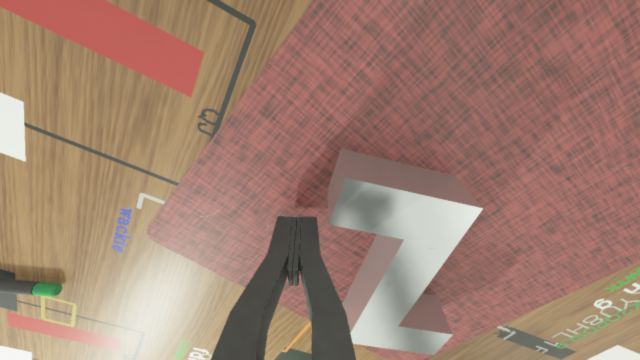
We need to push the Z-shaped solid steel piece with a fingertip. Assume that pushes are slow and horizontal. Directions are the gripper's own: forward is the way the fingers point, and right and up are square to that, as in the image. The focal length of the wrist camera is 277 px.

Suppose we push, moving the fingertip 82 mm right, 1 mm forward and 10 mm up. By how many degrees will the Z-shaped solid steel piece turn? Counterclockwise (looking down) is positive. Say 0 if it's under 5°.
-31

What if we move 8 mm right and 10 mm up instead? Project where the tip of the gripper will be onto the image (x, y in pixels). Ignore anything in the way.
(312, 212)

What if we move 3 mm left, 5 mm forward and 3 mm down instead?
(293, 222)

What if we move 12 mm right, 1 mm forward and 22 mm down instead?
(318, 247)
